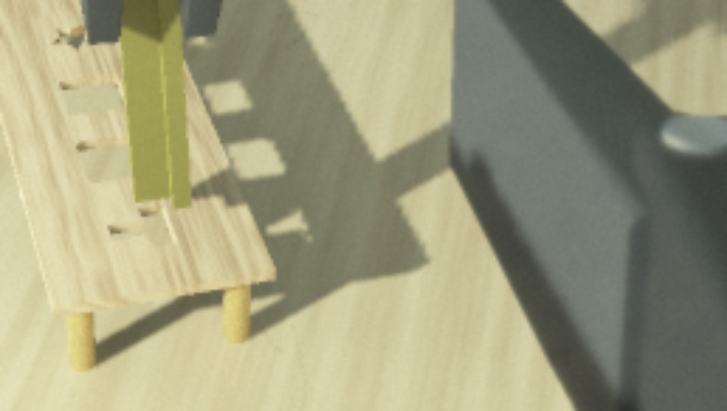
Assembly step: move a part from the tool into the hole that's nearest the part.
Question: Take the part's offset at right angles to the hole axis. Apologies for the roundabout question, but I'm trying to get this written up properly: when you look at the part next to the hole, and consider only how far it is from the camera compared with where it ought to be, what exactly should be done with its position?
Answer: Move it closer to the camera
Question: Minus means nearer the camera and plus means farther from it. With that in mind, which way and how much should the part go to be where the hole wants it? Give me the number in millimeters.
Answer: -2.3 mm
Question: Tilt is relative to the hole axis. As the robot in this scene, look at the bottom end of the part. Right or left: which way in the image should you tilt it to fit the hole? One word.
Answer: left
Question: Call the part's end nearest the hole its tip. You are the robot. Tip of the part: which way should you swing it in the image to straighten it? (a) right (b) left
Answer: b
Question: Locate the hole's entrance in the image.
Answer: (140, 227)
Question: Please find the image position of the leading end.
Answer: (160, 193)
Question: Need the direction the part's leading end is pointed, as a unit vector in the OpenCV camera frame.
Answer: [0.06, 0.82, 0.57]
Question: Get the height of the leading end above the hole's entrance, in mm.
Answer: 6.1 mm
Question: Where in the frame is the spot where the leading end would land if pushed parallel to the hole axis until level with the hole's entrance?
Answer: (161, 219)
